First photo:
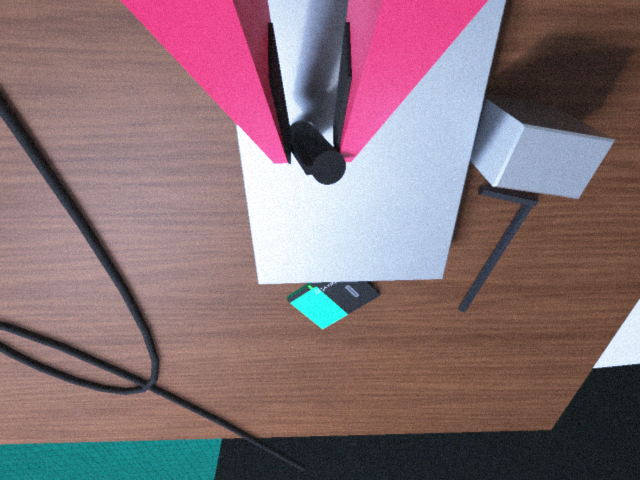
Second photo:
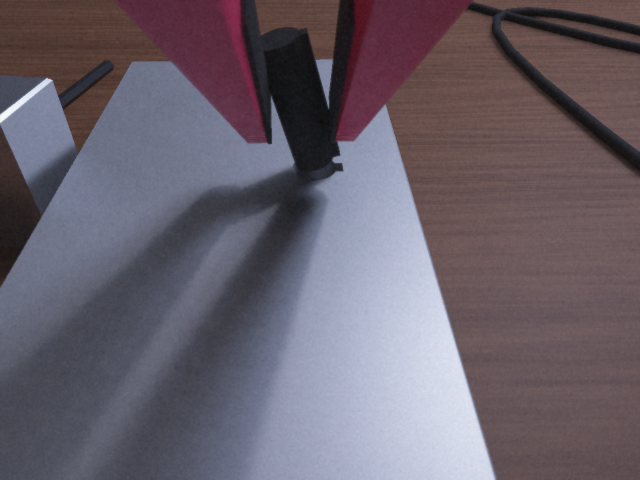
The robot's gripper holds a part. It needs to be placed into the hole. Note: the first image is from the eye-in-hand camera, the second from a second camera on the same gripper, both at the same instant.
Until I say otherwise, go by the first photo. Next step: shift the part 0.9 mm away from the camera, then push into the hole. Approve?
Not yet. Tilt the part's back end 14° left and 5° away from the camera, pivoting on its tip. Then make that move, and slide it straight in.
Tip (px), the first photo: [302, 136]
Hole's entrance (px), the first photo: [302, 135]
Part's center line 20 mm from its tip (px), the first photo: [323, 160]
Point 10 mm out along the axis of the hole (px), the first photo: [302, 149]
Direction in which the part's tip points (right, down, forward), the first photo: [-0.29, -0.50, 0.82]
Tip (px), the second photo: [314, 158]
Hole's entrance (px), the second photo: [314, 167]
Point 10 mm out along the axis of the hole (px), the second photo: [314, 122]
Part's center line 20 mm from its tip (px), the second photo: [284, 65]
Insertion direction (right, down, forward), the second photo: [-0.01, 0.75, 0.66]
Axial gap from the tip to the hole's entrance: 2.6 mm
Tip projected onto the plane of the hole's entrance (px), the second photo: [314, 169]
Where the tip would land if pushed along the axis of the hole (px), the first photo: [302, 132]
